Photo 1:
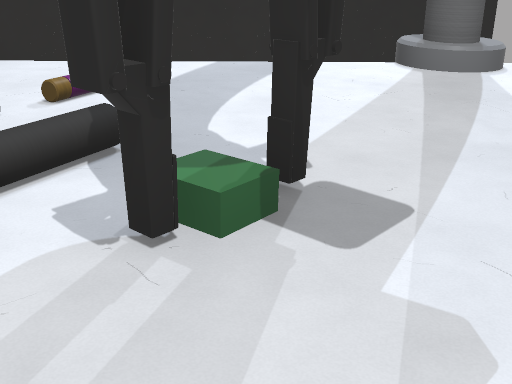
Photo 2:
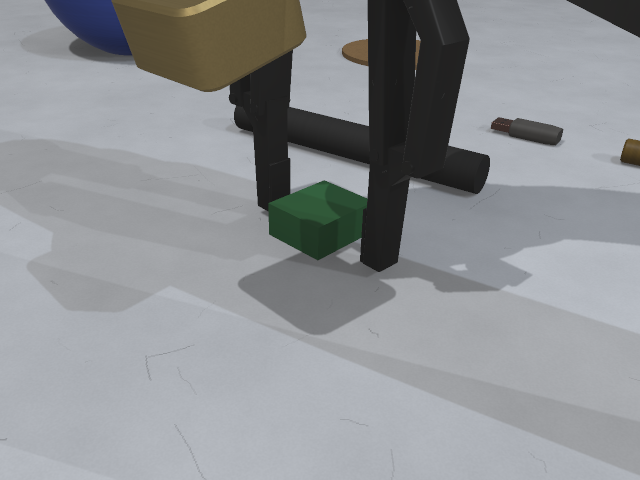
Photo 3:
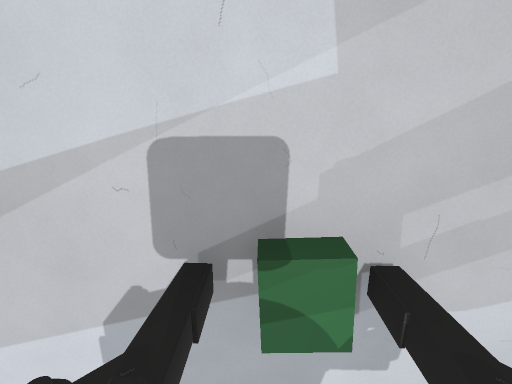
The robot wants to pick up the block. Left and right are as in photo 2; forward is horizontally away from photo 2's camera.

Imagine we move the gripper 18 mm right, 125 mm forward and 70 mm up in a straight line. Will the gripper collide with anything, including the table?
No
